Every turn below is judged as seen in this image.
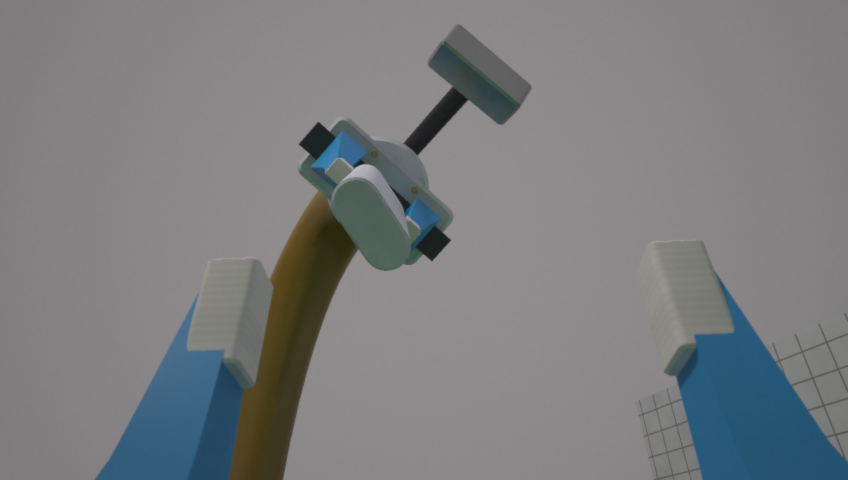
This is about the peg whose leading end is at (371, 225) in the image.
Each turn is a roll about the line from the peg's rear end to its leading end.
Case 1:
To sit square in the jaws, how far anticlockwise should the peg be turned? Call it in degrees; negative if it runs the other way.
15
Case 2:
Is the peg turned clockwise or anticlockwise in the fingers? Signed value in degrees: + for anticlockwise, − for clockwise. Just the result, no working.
-15
